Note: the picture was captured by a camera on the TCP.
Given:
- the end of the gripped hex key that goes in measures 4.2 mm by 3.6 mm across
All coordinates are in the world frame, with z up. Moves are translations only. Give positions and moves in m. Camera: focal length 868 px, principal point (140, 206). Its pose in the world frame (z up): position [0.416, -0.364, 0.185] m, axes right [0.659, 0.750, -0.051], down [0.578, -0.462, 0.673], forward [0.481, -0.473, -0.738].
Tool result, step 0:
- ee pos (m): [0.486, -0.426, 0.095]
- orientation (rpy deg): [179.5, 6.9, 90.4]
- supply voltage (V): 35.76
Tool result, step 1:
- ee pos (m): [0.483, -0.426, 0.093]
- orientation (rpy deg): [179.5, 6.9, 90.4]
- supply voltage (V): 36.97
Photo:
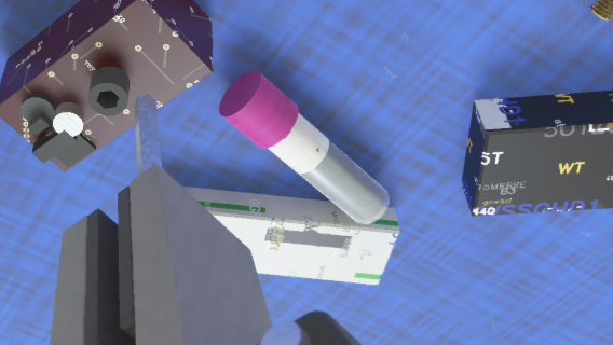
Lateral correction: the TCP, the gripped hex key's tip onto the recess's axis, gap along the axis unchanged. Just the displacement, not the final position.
[0.000, -0.011, 0.000]
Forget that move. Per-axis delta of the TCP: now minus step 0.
[-0.003, 0.000, -0.002]
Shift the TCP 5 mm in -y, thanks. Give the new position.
[0.483, -0.431, 0.093]
